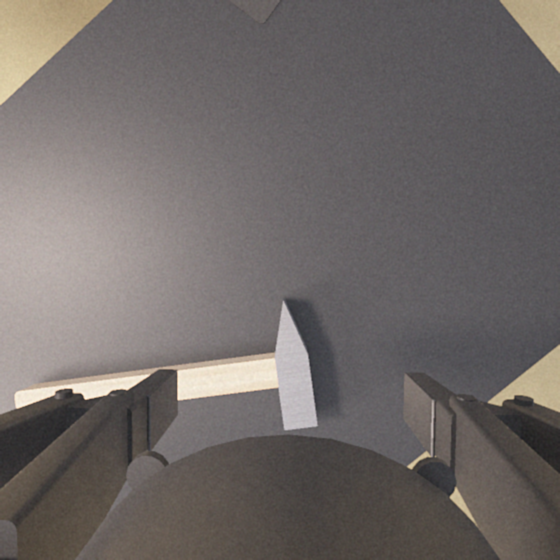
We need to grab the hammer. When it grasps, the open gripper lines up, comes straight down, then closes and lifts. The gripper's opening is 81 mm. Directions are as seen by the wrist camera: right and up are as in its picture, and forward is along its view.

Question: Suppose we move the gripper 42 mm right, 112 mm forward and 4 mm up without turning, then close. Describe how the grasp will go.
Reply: A finger hits the hammer on the way in.

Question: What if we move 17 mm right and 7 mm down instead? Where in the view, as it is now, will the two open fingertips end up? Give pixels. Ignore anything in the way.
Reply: [224, 411] and [451, 415]
